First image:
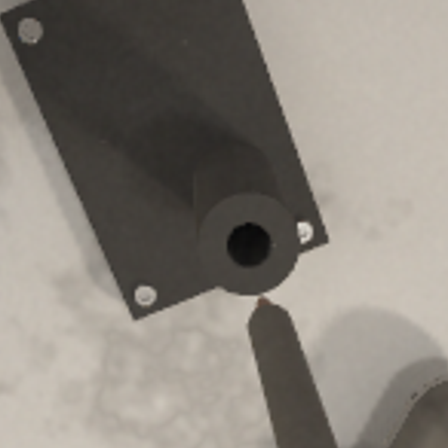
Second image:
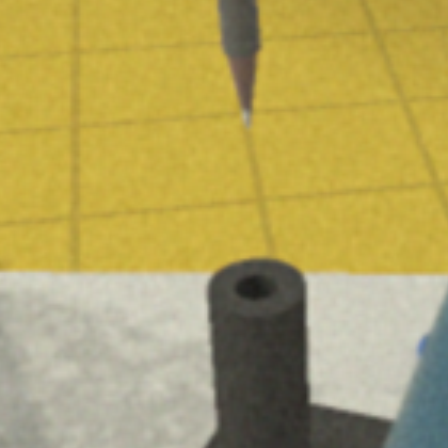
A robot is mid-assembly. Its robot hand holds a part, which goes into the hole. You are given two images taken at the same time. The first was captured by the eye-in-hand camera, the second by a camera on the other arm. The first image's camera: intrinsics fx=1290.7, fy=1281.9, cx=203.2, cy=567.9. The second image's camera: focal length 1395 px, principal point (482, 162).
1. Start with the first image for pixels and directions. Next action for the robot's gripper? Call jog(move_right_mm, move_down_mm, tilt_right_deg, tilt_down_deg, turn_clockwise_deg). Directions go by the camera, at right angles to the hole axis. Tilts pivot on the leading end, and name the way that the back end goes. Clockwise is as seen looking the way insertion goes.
jog(0.0, 0.1, -1, -1, 0)
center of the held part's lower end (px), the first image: (260, 296)
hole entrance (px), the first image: (248, 245)
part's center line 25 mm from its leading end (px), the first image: (275, 343)
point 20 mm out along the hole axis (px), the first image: (254, 271)
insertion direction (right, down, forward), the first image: [-0.02, -0.46, 0.89]
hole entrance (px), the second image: (256, 286)
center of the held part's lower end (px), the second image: (248, 126)
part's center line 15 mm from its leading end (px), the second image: (242, 55)
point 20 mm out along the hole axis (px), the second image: (252, 203)
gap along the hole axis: 37 mm
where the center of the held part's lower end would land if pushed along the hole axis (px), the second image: (256, 286)
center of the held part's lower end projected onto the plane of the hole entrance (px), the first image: (249, 245)
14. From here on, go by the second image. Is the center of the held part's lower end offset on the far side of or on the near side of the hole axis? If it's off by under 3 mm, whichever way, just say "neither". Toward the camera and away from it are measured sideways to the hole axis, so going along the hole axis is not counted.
neither
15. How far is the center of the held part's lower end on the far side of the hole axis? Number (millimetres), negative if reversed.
0
